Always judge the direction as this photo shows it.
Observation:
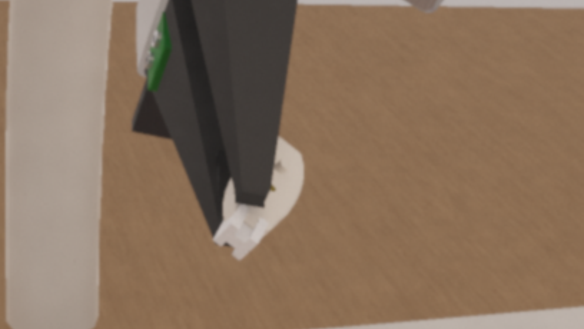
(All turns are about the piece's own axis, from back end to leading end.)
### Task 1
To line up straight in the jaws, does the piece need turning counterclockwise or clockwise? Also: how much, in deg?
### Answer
Counterclockwise, 17 deg
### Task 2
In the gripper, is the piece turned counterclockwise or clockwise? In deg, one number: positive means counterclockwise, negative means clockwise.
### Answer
-17
